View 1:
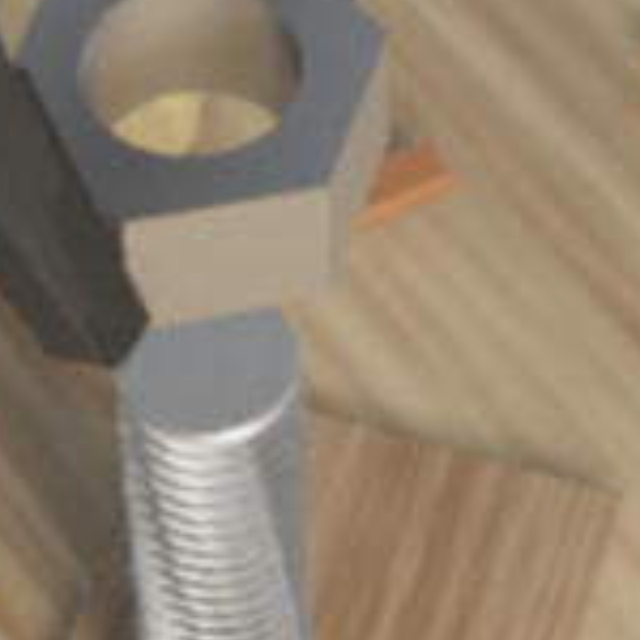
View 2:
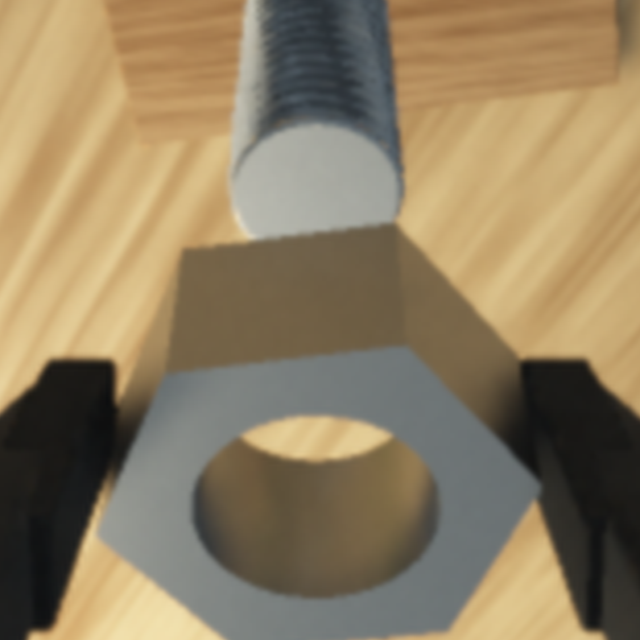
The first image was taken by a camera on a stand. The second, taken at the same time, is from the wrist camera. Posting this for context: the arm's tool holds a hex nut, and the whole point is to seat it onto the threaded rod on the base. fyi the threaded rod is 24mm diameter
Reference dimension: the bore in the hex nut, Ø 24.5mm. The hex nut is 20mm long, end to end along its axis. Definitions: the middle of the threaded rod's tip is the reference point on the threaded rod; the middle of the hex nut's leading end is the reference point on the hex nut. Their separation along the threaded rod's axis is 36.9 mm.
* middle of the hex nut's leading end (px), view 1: (197,177)
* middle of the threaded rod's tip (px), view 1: (206,358)
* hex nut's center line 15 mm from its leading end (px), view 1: (192,96)
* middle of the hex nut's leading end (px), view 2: (316,377)
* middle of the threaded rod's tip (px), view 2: (316,196)
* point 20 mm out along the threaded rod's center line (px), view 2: (316,285)
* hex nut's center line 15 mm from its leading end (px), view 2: (316,473)
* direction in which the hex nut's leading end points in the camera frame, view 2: [0.00, -0.53, 0.85]
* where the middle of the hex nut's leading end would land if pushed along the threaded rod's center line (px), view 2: (316,196)
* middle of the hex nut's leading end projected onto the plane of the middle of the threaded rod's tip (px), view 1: (207,359)
